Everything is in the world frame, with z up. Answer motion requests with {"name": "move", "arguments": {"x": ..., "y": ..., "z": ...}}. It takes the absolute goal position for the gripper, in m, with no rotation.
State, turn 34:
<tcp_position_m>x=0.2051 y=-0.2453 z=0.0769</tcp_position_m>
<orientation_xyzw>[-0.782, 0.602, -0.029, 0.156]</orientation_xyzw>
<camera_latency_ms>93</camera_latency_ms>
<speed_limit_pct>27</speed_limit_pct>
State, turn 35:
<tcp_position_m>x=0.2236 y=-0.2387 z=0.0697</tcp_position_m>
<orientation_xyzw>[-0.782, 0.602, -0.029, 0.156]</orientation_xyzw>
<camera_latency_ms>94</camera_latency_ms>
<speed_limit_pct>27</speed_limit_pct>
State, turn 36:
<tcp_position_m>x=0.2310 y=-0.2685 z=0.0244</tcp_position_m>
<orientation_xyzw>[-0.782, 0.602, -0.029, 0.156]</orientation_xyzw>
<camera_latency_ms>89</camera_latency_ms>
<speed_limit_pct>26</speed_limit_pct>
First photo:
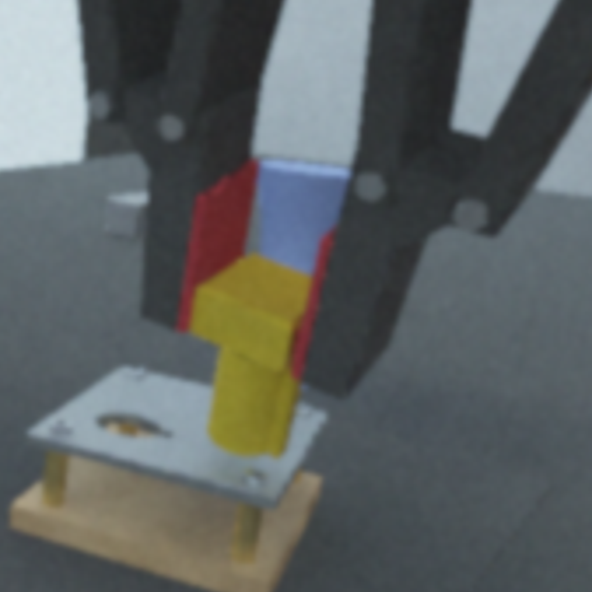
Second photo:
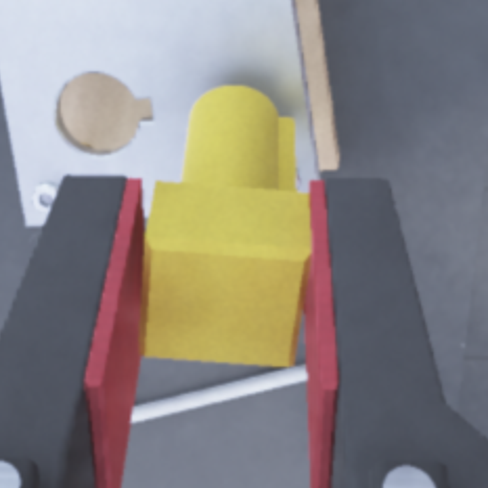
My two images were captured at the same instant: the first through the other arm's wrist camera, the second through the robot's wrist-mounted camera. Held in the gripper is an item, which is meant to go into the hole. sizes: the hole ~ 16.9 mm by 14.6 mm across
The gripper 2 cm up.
{"name": "move", "arguments": {"x": 0.2310, "y": -0.2685, "z": 0.0444}}
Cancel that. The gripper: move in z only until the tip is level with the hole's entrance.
{"name": "move", "arguments": {"x": 0.2310, "y": -0.2685, "z": 0.0199}}
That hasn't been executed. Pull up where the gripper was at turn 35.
x=0.2236 y=-0.2387 z=0.0697
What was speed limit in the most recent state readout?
26%
